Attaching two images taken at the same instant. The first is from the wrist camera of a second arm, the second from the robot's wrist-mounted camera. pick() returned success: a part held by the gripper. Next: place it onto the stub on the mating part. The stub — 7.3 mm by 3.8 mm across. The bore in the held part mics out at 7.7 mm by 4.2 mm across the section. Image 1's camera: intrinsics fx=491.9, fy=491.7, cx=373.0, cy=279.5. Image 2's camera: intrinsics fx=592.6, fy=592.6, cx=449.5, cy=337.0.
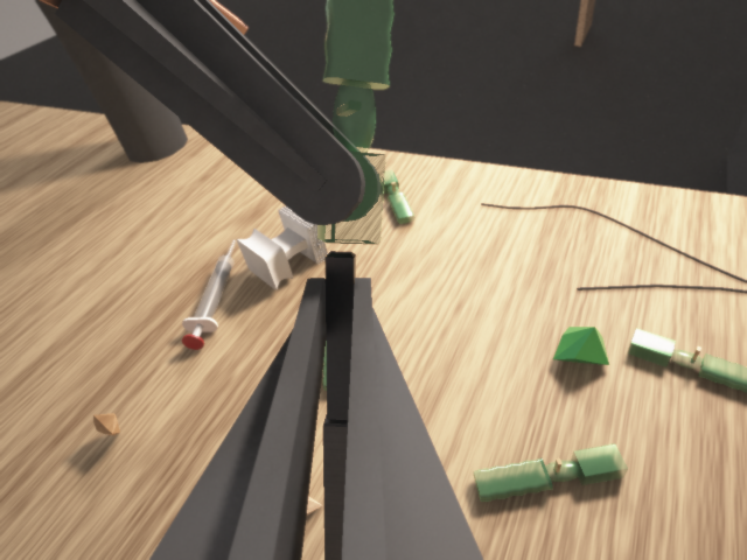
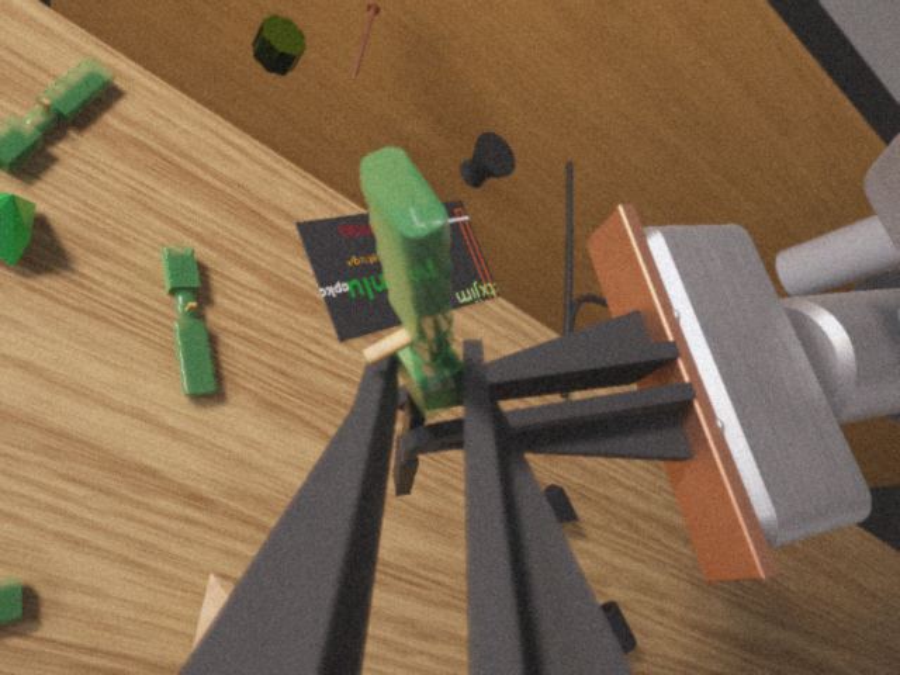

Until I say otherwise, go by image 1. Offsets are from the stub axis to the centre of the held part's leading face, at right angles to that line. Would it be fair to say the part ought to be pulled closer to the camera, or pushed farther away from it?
pushed
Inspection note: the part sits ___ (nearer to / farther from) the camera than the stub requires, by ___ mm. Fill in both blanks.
Nearer to, 3.8 mm
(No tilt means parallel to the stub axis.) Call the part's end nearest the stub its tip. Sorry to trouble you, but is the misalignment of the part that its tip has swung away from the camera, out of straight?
No
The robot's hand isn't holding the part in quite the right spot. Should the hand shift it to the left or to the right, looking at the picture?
It should shift it to the left.
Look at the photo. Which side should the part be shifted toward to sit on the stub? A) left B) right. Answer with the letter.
A
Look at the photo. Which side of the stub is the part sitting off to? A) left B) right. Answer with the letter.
B
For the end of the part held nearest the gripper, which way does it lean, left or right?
right
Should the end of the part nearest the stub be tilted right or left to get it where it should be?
right
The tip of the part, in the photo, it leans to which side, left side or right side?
left
